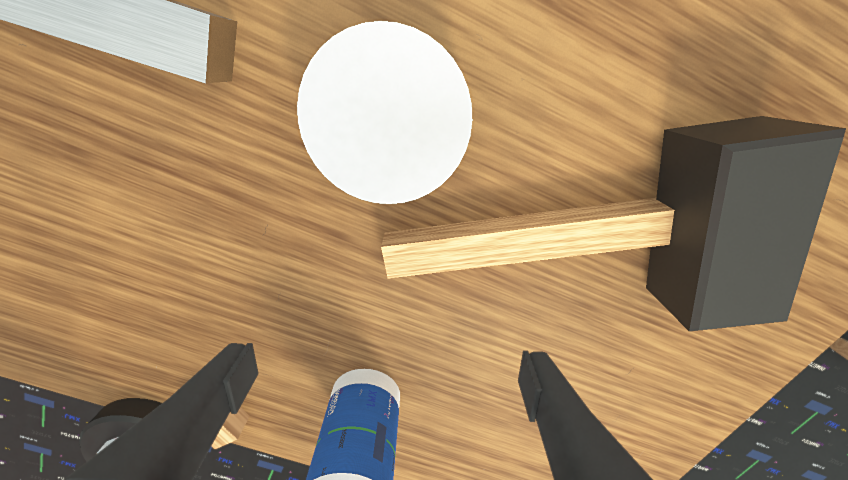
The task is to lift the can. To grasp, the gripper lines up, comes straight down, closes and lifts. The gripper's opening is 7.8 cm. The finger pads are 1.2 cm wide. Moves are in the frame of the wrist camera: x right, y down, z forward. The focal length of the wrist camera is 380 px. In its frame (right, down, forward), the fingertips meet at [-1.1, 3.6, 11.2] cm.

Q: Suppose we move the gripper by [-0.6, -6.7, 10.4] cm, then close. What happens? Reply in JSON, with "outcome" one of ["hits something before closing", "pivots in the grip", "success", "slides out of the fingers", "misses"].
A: {"outcome": "slides out of the fingers"}

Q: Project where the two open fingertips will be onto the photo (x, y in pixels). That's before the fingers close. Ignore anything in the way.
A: [326, 183] and [463, 188]

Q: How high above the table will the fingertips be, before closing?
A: 1.8 cm

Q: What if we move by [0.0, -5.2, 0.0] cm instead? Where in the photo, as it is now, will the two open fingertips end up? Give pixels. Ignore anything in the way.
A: [256, 182] and [519, 190]

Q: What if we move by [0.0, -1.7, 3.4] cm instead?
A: [294, 286] and [496, 292]
